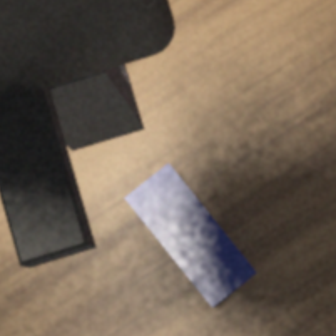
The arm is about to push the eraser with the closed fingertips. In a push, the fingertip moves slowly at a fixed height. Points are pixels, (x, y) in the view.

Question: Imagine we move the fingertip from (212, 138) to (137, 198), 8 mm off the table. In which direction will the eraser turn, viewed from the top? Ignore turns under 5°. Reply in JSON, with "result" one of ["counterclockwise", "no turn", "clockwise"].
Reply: {"result": "counterclockwise"}
